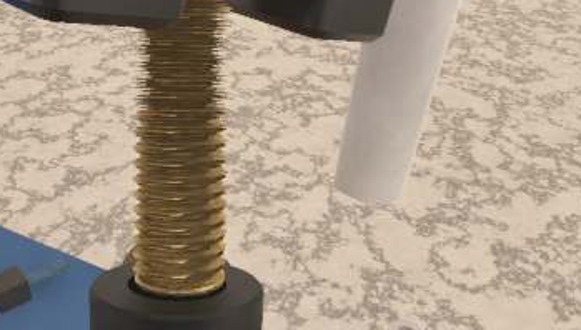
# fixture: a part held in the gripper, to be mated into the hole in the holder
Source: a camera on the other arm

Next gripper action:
It's lined up and straight, so push it straight in.

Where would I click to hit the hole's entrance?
(177, 283)

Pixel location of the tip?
(179, 282)

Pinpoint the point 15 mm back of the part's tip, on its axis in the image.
(180, 142)

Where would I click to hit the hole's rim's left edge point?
(127, 282)

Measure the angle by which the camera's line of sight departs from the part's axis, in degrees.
70.5°

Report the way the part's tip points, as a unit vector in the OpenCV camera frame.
[-0.02, 0.97, 0.25]

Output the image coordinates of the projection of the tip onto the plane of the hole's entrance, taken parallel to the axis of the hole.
(179, 283)

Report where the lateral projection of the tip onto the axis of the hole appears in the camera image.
(177, 281)
